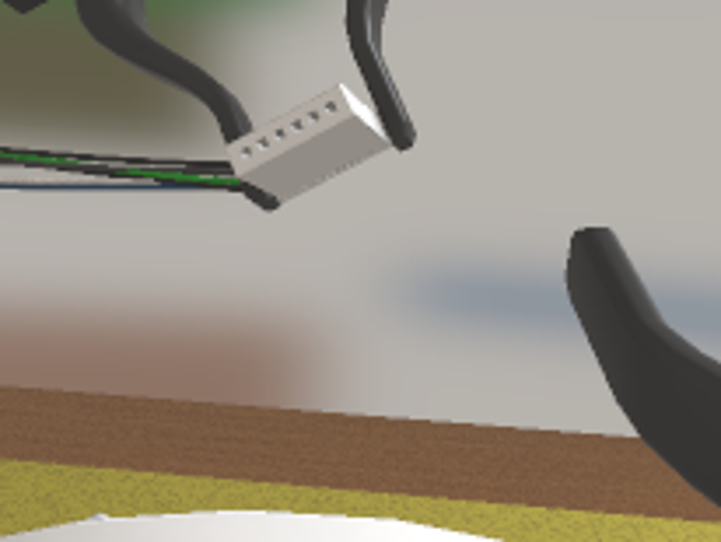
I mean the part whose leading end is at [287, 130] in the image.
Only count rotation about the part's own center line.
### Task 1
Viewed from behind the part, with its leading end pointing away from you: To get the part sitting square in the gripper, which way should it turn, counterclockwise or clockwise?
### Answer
counterclockwise
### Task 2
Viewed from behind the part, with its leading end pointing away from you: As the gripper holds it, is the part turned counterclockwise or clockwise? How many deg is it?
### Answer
clockwise, 2°
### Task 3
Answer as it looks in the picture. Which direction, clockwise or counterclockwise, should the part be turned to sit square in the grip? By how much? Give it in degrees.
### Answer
clockwise, 2°
